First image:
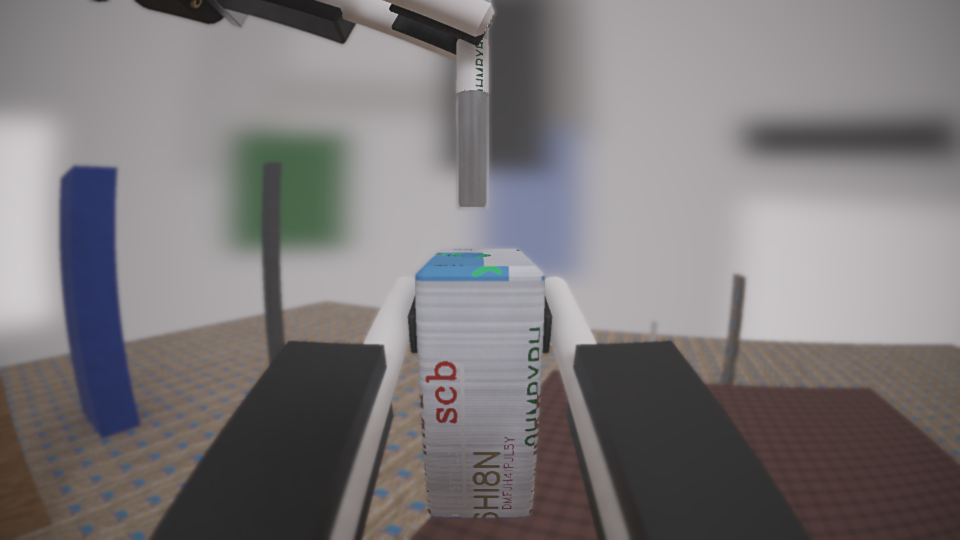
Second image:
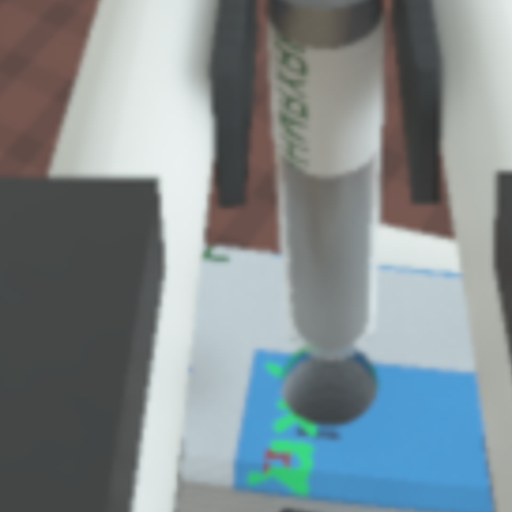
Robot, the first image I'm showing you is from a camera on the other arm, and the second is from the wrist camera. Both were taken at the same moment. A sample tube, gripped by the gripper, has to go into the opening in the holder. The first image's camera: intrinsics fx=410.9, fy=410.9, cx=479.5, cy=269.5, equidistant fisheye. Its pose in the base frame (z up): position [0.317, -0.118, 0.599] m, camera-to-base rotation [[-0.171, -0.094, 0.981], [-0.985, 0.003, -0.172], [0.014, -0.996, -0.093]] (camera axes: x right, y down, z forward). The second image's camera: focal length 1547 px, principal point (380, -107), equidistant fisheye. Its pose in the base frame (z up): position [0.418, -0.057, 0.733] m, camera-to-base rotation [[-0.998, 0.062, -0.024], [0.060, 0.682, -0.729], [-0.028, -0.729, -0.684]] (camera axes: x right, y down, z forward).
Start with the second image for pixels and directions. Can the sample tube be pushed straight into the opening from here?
Yes. It's lined up and straight, so guide it straight in.
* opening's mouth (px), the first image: (471, 255)
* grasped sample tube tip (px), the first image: (472, 209)
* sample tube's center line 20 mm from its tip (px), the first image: (472, 133)
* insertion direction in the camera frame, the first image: [0.00, 0.99, 0.14]
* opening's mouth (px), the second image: (328, 383)
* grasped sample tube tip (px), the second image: (330, 324)
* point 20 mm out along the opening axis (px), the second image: (326, 281)
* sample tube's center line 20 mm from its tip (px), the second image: (328, 207)
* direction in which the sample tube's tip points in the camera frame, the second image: [-0.02, 0.72, 0.70]
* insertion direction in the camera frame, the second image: [-0.02, 0.72, 0.70]
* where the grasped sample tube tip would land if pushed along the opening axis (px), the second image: (331, 382)
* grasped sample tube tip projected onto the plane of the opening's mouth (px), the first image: (472, 255)
